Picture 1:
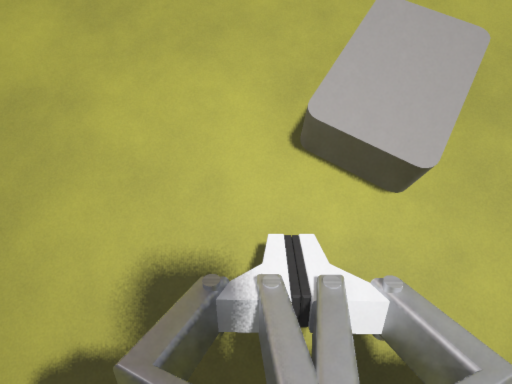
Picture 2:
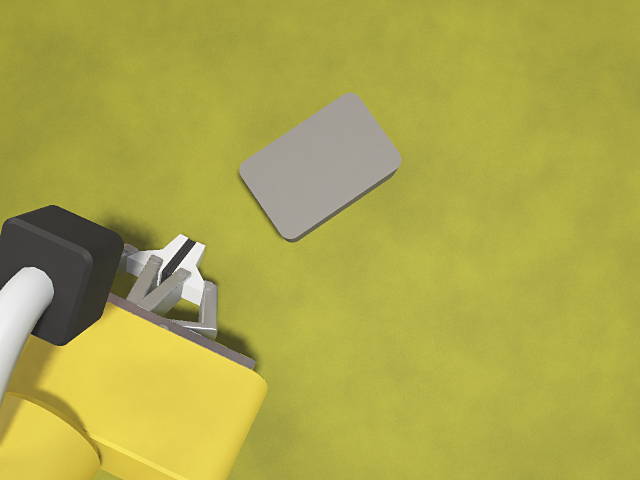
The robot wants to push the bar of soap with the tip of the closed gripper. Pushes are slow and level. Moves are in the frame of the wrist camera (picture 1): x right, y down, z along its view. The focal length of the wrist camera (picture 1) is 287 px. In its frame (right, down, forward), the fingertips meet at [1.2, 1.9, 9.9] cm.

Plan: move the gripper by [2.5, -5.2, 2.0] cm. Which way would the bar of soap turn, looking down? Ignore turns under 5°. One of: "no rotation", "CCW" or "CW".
CW

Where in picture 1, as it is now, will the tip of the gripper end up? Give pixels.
[346, 114]

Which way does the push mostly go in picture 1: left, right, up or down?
up
